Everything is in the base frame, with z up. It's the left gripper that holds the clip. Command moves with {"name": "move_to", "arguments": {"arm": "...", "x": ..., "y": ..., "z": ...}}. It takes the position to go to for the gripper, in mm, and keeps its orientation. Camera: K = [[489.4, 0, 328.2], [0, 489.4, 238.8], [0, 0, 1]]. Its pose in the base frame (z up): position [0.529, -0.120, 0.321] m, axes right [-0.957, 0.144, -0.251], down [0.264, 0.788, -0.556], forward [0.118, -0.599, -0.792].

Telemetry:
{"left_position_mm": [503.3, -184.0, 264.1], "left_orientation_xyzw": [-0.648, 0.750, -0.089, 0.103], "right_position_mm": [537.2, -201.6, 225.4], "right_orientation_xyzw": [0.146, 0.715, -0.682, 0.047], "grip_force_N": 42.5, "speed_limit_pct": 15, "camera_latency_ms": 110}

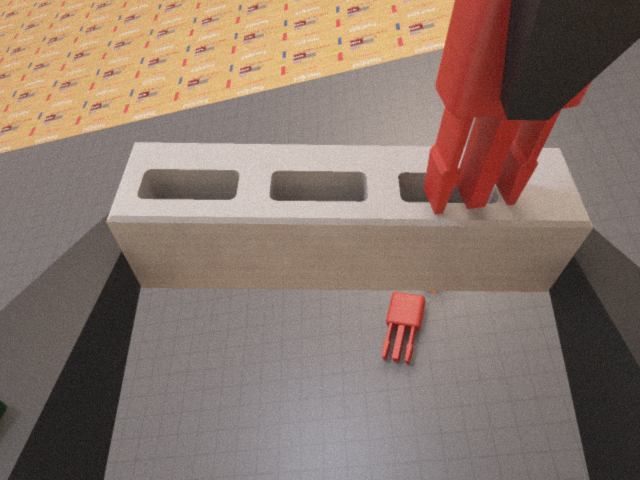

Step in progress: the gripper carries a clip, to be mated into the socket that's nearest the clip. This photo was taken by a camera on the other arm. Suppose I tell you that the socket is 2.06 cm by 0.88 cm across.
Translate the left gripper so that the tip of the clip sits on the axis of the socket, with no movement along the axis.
{"name": "move_to", "arguments": {"arm": "left", "x": 506.8, "y": -187.2, "z": 265.1}}
